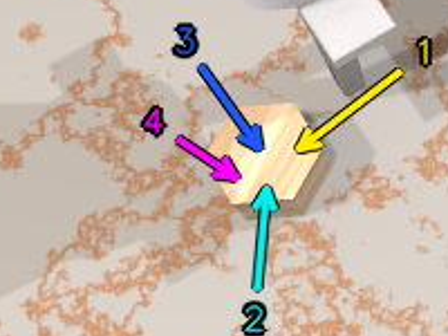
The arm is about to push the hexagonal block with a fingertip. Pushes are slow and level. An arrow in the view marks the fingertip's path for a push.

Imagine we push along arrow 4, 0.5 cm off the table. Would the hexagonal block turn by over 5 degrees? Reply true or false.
true
